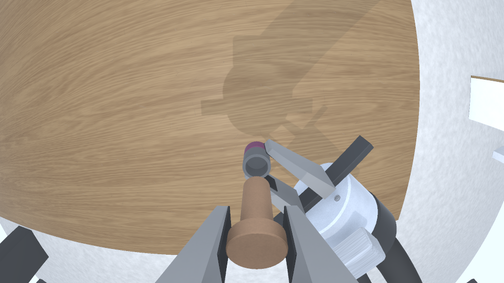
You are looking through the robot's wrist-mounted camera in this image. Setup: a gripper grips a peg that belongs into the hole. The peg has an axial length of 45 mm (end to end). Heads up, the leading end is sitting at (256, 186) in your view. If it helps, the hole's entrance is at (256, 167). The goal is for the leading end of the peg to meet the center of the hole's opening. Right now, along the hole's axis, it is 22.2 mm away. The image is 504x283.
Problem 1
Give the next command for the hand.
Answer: It's lined up and straight, so slide it straight in.
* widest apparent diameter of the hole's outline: 23 px
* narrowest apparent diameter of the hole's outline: 20 px
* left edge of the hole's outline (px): (245, 167)
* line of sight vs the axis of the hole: 28 degrees
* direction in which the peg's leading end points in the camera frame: [0.02, -0.35, 0.94]
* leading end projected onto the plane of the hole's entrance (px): (256, 167)
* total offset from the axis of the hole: 0 mm
